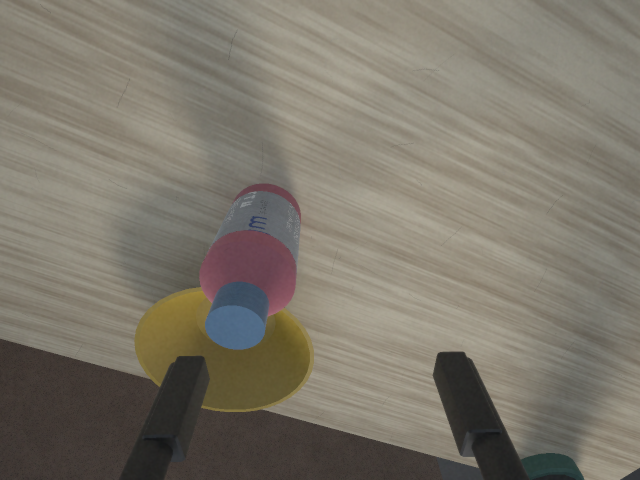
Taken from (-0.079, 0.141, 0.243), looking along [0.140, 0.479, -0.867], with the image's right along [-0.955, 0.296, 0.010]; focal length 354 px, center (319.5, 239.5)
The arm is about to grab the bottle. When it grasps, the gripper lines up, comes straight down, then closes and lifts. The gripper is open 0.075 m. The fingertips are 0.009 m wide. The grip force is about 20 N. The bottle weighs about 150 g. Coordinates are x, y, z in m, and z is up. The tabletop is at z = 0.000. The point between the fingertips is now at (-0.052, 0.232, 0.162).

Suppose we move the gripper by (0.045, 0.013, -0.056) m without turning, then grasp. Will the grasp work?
Yes

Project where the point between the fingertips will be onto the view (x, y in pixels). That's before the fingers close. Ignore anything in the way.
(242, 311)

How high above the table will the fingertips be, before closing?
0.106 m
